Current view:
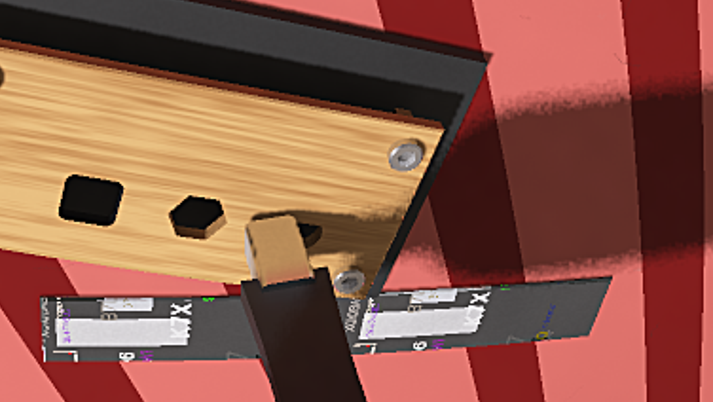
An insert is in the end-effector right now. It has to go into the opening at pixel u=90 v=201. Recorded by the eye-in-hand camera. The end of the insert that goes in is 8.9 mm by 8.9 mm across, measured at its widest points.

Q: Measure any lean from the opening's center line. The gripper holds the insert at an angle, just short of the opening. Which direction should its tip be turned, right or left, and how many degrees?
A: Right, 5 degrees
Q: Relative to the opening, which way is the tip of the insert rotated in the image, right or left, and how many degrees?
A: Left, 5 degrees
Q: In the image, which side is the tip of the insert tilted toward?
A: Left
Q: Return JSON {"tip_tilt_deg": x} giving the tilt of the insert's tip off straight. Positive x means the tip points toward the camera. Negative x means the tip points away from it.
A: {"tip_tilt_deg": 8}
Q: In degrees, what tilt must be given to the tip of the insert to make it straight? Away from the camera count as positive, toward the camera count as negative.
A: +8°
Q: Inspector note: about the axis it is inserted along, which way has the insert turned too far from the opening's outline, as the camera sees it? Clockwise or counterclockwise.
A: counterclockwise
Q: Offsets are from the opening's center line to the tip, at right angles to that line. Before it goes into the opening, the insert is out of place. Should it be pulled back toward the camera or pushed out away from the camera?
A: Pulled back
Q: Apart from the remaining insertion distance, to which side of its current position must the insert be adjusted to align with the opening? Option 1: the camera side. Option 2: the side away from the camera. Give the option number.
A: 1
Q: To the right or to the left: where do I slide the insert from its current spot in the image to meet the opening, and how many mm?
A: To the left, 29.2 mm
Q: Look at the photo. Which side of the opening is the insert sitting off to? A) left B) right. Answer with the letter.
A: B
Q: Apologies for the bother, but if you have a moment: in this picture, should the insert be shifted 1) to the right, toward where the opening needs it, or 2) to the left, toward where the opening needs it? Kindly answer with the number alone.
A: 2
